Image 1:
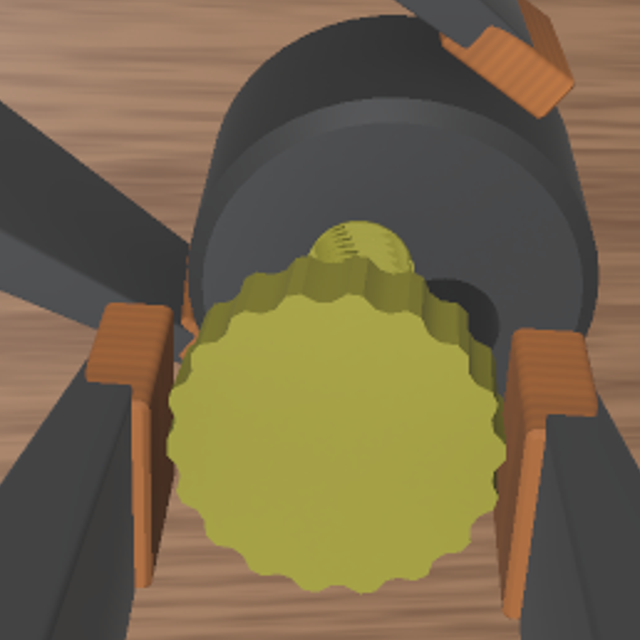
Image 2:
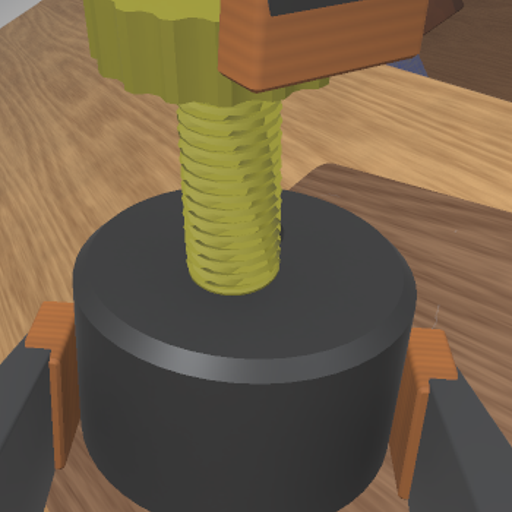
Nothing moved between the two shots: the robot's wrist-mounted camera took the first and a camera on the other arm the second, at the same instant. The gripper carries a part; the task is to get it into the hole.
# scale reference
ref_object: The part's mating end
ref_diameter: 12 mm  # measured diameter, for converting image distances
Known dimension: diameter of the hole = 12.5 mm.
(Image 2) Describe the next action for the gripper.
Tilt the part's tail end 4 deg right and 6 deg farther from the camera, pivoting on its tip. Shift the part 0.6 mm right and 12.5 mm farther from the camera. Then push it straight in.
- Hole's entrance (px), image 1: (443, 326)
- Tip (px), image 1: (360, 268)
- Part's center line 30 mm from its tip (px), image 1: (339, 397)
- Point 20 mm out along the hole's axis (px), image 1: (449, 432)
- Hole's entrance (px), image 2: (240, 230)
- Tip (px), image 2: (233, 267)
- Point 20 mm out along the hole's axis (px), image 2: (248, 97)
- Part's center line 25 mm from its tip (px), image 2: (228, 91)
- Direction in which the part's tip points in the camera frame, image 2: [0.06, 0.78, 0.62]
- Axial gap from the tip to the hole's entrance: 1.9 mm
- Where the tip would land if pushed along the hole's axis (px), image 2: (232, 279)
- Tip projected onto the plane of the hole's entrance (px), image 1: (360, 260)
